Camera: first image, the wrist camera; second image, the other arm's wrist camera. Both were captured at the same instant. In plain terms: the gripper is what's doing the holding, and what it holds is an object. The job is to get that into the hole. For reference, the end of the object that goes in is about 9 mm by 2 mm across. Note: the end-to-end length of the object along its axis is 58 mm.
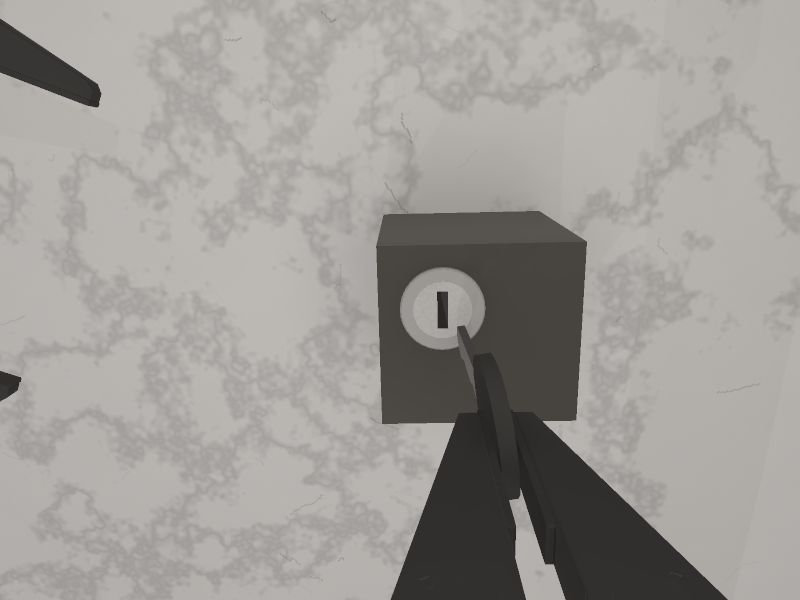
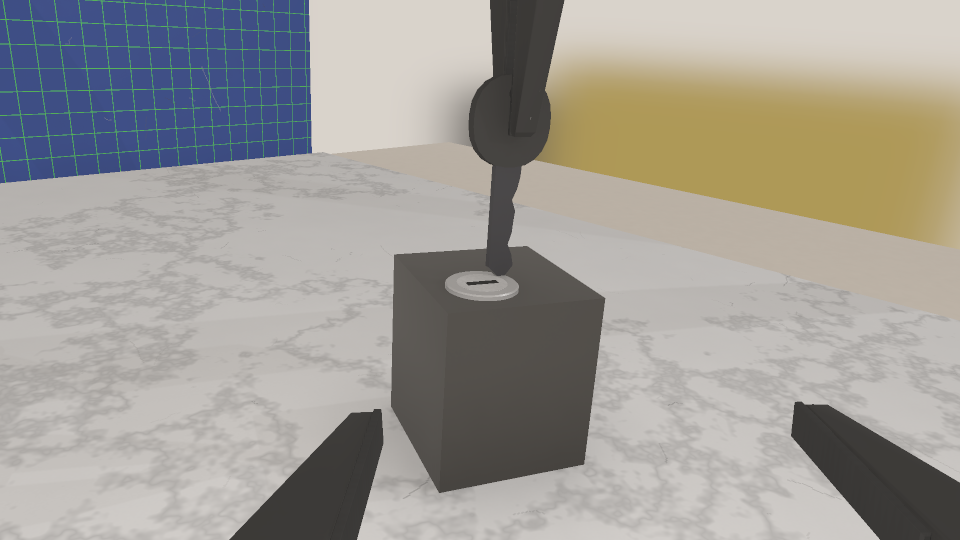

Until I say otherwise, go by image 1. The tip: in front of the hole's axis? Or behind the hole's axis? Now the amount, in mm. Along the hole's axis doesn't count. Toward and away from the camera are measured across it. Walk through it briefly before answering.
Image 1: tip at (461, 338), hole at (442, 310)
Image 2: tip at (499, 274), hole at (482, 282)
Let g be the gap along the axis, d the offset away from image 1's camera, and s the offset to the right in image 1
s ≈ 3.0 mm
In image 1 it looks 8.0 mm out along the axis: 0.29 g + 0.96 d - 0.03 s = 8.0
In image 2 it looks 2.7 mm out along the axis: 0.94 g + 0.2 d + 0.27 s = 2.7
Solving: g = 0.2 mm, d = 8.4 mm
Answer: Behind, 8.4 mm
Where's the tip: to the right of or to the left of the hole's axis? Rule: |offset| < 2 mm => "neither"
Right
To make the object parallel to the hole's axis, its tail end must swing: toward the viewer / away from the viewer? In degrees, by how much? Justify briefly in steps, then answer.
Tip at (461, 338)
50 mm back along its center line: (499, 437)
If it were straight, that would be at (486, 431)
The difference has a component of 8.8 px away from the viewer
At about 5.05 px/mm, that's 8.8 / 5.05 = 1.7 mm
Its tail end leans asin(1.7 / 50) = 2° that way, so its tip points toward the viewer
Answer: Toward, 2 degrees
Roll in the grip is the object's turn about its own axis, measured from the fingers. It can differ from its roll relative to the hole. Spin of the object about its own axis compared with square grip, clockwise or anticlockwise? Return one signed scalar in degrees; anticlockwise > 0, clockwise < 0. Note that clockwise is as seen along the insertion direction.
+8
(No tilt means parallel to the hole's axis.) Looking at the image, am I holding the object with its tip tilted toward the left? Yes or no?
Yes
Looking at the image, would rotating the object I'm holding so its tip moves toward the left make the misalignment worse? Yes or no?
Yes
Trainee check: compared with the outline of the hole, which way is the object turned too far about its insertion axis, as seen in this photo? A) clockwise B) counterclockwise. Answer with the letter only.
B
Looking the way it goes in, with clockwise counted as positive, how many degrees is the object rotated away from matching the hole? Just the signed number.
-8
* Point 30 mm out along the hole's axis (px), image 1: (451, 352)
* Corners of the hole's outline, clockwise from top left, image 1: (437, 291), (448, 291), (448, 328), (437, 328)
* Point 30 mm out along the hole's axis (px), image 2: (488, 181)
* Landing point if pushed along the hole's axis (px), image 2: (499, 275)
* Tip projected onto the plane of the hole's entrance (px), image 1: (461, 337)
